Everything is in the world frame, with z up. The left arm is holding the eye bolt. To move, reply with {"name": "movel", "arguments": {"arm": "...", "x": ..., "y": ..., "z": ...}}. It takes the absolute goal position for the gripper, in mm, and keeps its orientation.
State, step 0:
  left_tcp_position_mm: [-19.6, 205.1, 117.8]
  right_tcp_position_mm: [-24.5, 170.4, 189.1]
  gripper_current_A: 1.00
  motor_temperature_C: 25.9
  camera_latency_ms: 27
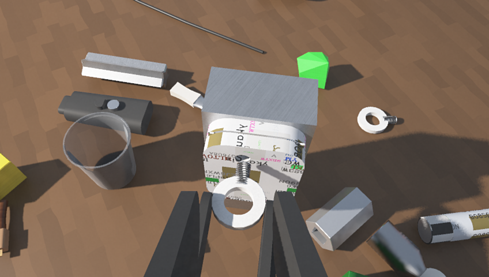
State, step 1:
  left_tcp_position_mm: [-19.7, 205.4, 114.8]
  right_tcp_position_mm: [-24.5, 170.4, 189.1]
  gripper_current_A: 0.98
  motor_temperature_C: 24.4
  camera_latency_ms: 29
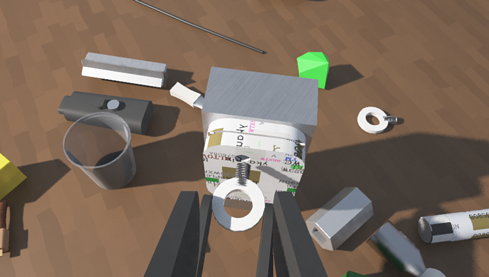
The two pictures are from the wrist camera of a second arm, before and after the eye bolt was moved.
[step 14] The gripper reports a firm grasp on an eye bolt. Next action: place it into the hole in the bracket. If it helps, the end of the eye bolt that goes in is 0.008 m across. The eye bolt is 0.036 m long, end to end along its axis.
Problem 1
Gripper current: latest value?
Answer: 0.98 A
